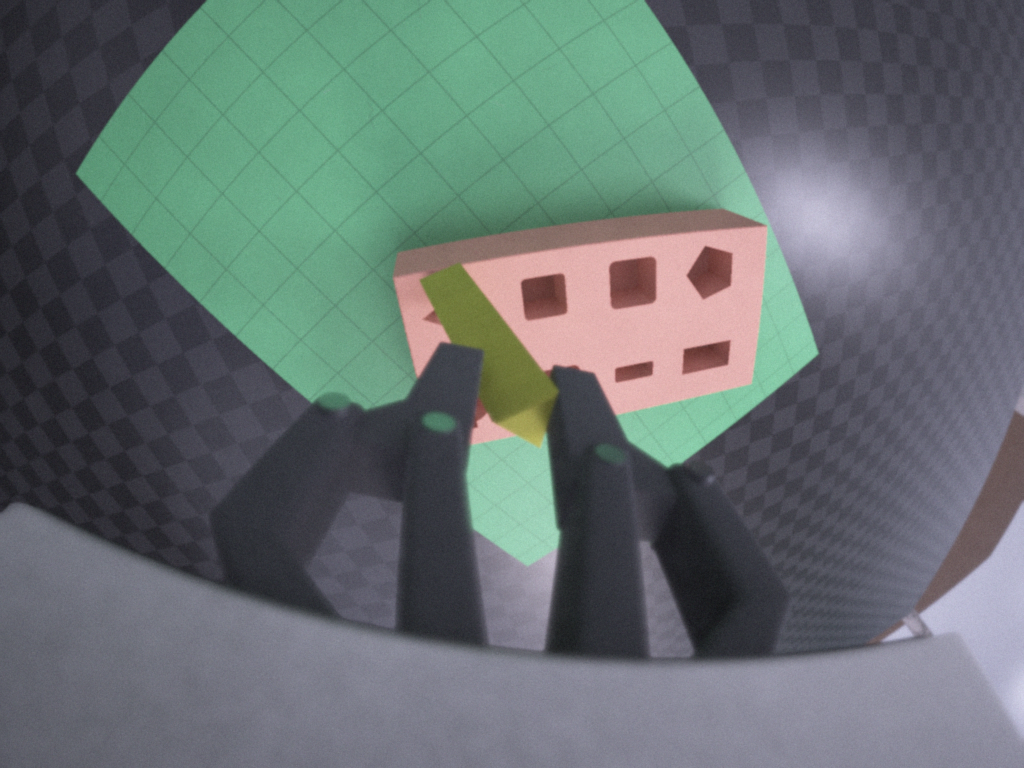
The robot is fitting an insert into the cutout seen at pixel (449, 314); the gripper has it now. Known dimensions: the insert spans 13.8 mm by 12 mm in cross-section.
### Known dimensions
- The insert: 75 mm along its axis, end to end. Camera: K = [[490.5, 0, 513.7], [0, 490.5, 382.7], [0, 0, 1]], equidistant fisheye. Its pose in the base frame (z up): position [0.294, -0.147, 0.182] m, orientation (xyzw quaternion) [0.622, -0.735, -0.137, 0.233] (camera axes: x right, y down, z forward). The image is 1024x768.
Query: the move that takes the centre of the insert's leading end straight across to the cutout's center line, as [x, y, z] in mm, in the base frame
[-11.9, -0.1, 0.0]
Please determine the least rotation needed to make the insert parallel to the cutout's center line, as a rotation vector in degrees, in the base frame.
[-10, 5, 0]
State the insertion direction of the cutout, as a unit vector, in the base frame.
[0.00, 0.00, -1.00]
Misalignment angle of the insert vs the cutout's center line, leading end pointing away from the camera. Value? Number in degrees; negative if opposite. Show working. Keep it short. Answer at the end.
Leading end at (443, 281)
50 mm back along its center line: (491, 358)
If it were straight, that would be at (452, 349)
The difference has a component of 16.9 px further from the camera
At about 3.95 px/mm, that's 16.9 / 3.95 = 4.3 mm
Its tail end leans asin(4.3 / 50) = 5° that way, so its leading end points nearer to the camera
Answer: -5
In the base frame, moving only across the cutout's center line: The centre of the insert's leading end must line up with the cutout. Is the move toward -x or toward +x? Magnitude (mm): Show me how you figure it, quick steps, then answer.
Move to the right ≈ 0.6 mm, along [-0.04, -1.00, 0.00]
Move further from the camera ≈ 11.9 mm, along [-1.00, 0.04, 0.00]
x: 0.6 × -0.04 + 11.9 × -1.0 = -11.9 mm
Answer: -x, 11.9 mm
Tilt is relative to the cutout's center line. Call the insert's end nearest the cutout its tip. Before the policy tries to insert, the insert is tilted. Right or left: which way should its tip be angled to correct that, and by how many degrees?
Right, 10 degrees
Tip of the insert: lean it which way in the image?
Right
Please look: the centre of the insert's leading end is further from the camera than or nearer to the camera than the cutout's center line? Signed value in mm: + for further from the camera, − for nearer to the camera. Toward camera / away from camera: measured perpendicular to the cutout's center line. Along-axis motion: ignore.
-11.9
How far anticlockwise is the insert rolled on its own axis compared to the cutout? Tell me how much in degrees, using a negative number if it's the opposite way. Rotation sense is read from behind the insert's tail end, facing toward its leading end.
-20
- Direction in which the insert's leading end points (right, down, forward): [-0.34, -0.53, 0.78]
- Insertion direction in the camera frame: [-0.17, -0.49, 0.85]
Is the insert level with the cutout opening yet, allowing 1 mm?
Yes
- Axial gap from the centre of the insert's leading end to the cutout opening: 1.0 mm
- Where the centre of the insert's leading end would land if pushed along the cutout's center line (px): (443, 280)
